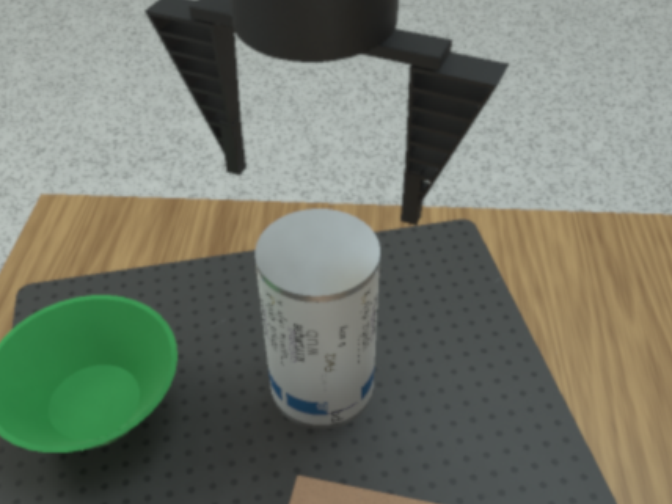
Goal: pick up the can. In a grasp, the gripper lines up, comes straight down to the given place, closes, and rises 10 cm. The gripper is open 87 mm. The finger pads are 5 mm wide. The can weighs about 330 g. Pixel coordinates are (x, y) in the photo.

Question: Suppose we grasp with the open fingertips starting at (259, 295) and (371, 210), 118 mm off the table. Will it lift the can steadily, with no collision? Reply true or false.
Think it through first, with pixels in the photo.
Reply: Way in: clear.
The fingers overlap it by 4 mm from their tips.
Width at the pads: 65 mm
Once gripped, the pads press on it head-on.
Weight: about 330 g
Center of mass: (320, 324), 3 mm horizontally from the middle of where it's gripped
The pads can hold that.
Answer: true
